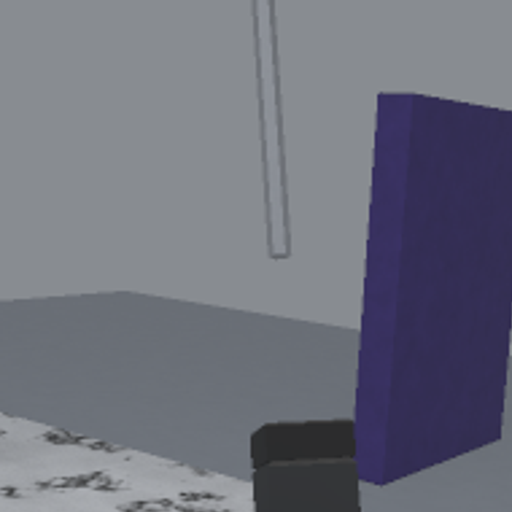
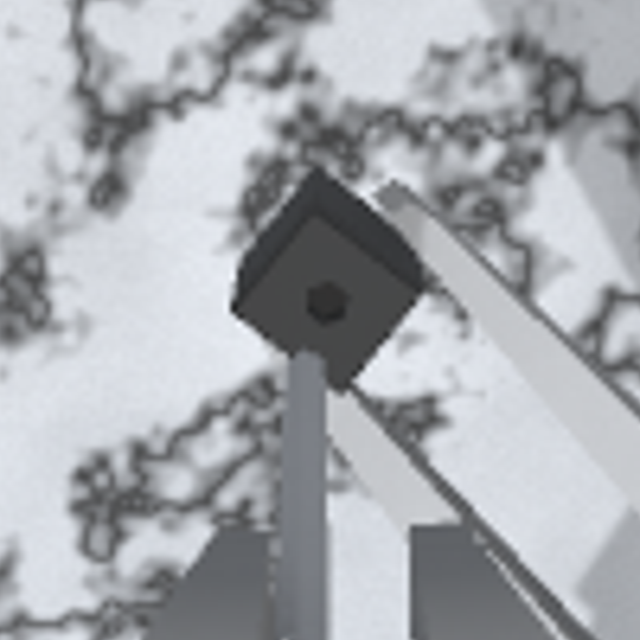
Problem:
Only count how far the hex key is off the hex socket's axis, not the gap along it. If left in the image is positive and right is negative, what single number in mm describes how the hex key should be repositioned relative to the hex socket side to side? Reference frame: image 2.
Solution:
-2 mm
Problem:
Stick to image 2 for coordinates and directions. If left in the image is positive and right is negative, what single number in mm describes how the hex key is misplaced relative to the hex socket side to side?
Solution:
+2 mm
